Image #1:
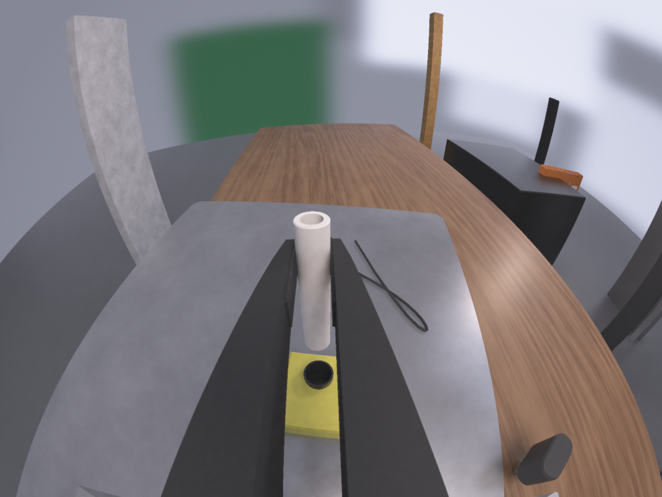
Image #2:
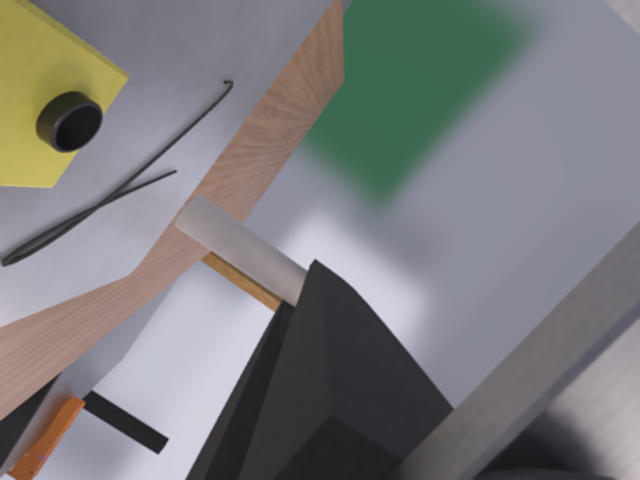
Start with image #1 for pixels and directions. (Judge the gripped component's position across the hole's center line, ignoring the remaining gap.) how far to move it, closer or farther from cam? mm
closer, 0.9 mm
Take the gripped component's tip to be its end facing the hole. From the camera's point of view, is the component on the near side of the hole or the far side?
The far side.
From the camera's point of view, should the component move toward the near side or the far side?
Toward the near side.
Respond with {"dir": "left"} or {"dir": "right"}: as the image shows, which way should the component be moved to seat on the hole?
{"dir": "left"}
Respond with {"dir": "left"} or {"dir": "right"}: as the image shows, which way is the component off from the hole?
{"dir": "right"}
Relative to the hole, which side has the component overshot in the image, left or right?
Right
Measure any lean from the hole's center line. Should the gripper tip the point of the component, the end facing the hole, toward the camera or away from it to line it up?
Away from it
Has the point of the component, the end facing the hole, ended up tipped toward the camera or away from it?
Toward the camera
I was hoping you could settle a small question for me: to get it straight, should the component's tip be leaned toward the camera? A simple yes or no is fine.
No
